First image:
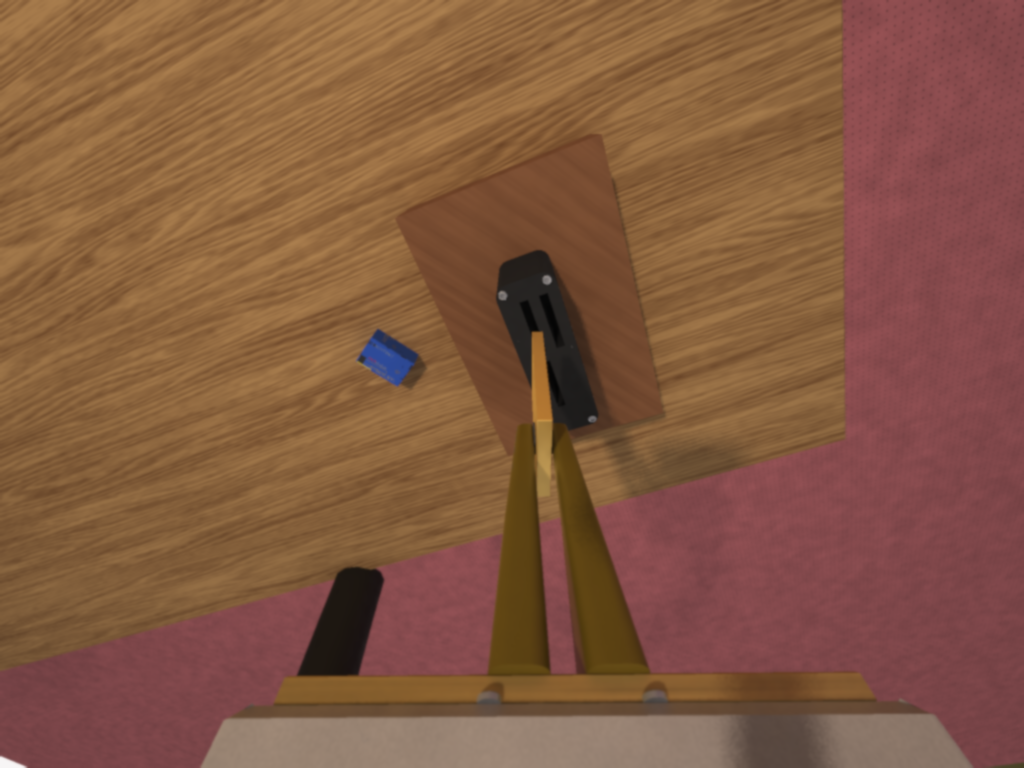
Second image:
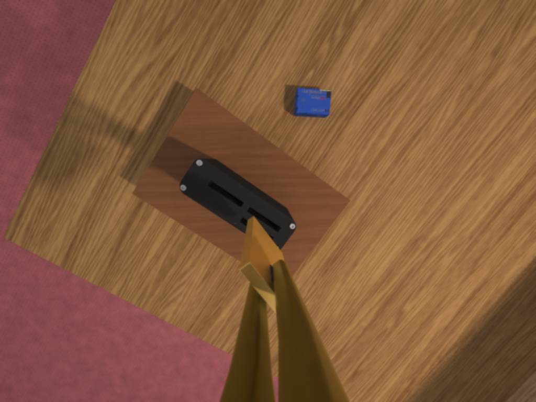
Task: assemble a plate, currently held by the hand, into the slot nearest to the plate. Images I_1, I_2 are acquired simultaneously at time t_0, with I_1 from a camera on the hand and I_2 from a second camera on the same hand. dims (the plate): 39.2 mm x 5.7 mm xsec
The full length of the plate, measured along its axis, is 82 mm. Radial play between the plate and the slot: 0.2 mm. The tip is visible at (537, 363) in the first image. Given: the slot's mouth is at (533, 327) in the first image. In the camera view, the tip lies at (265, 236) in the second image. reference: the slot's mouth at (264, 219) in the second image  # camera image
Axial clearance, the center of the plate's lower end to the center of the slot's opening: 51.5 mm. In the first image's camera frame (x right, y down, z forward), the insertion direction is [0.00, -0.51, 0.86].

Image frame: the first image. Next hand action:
Roll the plate 19 deg counterclockwise, as seen from its tail end. Then guide it straight in.
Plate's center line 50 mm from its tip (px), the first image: (540, 414)
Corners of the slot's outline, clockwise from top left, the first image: (519, 302), (528, 299), (546, 351), (538, 354)
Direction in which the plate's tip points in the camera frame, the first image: [0.02, -0.51, 0.86]
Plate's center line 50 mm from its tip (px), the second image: (268, 265)
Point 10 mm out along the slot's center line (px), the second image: (264, 222)
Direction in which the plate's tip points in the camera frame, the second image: [-0.04, -0.17, 0.98]
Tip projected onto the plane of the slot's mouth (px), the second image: (264, 219)
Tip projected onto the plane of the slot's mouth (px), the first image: (533, 327)
